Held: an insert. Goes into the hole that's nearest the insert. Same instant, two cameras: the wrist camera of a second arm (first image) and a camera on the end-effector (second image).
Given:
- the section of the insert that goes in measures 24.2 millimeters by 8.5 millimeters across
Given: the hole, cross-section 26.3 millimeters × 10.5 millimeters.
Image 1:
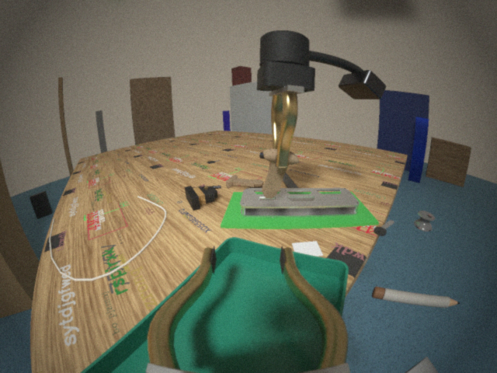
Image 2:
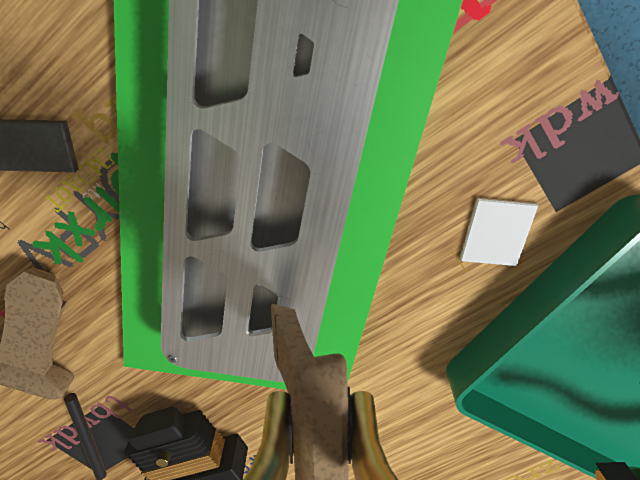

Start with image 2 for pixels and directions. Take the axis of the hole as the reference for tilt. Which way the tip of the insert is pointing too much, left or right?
It points too much to the left.

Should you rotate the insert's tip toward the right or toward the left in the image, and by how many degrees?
Toward the right, 13°

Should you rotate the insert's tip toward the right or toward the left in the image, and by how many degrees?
Toward the right, 13°

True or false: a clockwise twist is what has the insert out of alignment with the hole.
False

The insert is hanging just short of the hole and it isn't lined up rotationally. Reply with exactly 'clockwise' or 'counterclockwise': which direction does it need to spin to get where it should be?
clockwise

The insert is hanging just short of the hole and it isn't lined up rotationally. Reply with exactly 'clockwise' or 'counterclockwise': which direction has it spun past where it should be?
counterclockwise

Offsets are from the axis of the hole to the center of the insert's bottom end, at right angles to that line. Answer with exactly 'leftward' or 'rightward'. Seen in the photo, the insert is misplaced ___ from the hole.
rightward

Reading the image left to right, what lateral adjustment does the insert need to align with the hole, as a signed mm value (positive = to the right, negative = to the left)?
-7.3 mm

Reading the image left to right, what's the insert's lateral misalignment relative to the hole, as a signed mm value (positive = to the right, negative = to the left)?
+7.3 mm

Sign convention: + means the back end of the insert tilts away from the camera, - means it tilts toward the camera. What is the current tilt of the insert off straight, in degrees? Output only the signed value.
-14

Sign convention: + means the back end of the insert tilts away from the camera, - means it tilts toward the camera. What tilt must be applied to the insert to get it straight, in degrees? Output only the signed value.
+14

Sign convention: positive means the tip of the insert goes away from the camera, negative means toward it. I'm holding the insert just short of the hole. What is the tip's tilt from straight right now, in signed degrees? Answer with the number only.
14

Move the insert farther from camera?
Yes

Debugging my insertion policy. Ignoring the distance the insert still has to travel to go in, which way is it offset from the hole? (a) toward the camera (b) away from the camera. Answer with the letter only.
a
